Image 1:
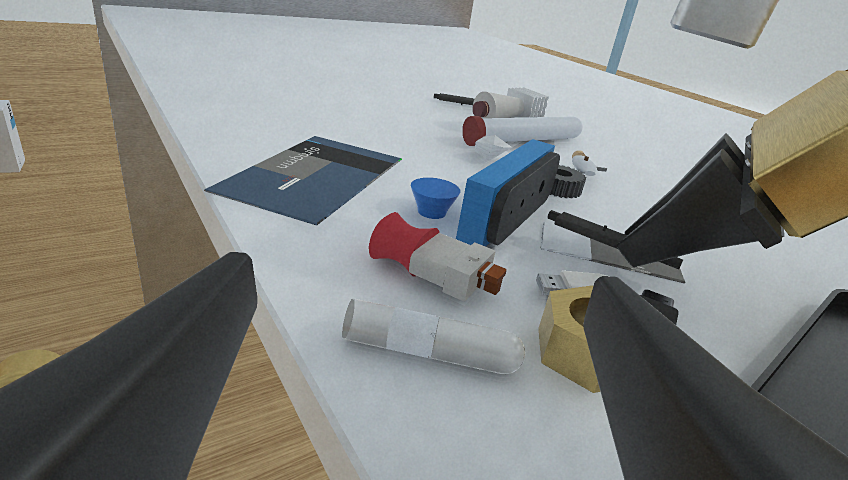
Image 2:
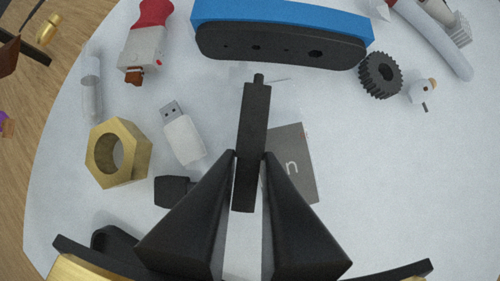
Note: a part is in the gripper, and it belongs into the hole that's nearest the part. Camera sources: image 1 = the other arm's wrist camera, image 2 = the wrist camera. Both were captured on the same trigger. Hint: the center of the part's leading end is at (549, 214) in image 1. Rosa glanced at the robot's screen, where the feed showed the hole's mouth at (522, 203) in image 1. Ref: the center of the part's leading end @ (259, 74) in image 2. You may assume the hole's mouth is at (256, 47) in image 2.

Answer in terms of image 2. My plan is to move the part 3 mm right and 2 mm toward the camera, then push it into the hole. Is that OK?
No. That move goes the wrong way. Tilt the part's rear end 3 degrees right, pivoting on its leading end. Turn it 4 degrees counterclockwise, as seen from its rear end. Move the part 3 mm left and 2 mm toward the camera. Then push it straight in.
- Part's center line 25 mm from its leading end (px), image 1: (591, 230)
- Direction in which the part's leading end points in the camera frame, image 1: [-0.82, -0.38, 0.44]
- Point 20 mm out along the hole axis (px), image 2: (254, 79)
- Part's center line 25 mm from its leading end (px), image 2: (253, 119)
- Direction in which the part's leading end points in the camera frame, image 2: [0.12, -0.99, 0.09]
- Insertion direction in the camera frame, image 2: [0.06, -0.99, 0.09]
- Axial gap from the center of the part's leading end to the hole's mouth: 16 mm
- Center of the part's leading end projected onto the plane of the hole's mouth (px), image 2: (260, 49)
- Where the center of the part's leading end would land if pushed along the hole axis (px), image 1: (523, 204)

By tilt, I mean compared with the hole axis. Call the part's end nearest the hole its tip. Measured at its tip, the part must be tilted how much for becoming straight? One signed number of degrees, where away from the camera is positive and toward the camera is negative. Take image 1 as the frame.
-3°

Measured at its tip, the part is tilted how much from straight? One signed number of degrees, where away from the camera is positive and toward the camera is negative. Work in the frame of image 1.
+3°
